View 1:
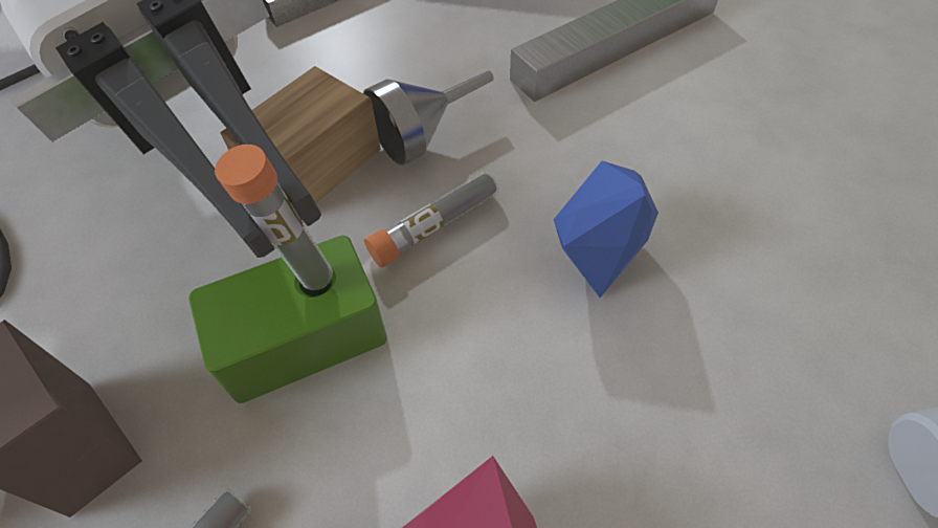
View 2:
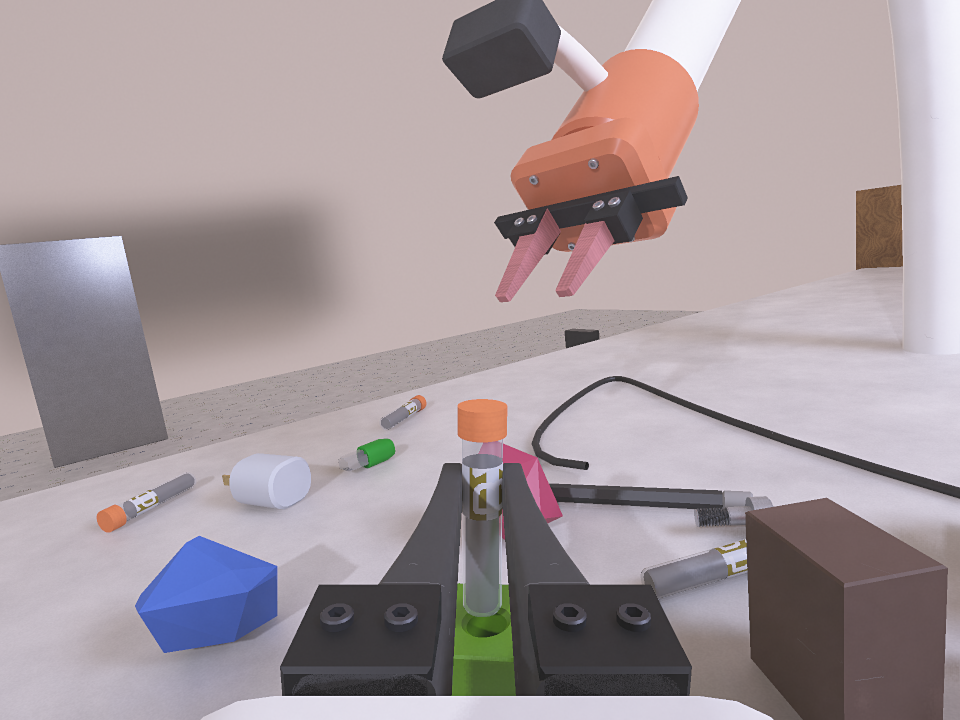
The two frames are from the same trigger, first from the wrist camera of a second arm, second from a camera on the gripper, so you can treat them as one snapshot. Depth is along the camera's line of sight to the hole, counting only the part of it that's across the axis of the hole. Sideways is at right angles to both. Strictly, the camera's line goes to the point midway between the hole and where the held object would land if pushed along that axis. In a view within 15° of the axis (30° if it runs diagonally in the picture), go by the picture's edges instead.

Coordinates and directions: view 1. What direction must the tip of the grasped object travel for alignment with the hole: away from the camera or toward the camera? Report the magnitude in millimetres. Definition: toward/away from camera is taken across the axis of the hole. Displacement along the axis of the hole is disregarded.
away, 1.7 mm

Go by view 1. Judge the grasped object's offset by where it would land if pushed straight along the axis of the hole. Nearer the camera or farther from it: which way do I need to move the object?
Farther from it.

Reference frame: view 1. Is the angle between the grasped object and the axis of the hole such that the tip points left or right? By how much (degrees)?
right, 7°

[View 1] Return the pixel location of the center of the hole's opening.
[315, 279]

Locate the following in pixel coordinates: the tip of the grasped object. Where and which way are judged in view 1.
[317, 276]

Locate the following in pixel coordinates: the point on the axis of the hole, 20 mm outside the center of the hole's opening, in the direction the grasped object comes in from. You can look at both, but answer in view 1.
[301, 246]

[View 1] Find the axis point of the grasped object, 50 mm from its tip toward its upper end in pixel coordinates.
[256, 188]

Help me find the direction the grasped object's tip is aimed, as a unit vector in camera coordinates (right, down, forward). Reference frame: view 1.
[0.12, 0.50, 0.86]

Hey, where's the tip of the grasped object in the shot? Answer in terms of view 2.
[482, 606]

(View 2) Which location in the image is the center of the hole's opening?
[486, 620]

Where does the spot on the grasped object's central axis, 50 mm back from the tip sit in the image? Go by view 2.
[482, 441]

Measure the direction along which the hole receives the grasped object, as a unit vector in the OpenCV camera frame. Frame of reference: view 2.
[0.12, 0.97, 0.19]

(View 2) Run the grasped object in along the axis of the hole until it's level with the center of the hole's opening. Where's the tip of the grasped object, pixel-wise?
[483, 617]

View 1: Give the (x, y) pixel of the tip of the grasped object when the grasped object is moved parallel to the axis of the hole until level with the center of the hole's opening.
[319, 282]
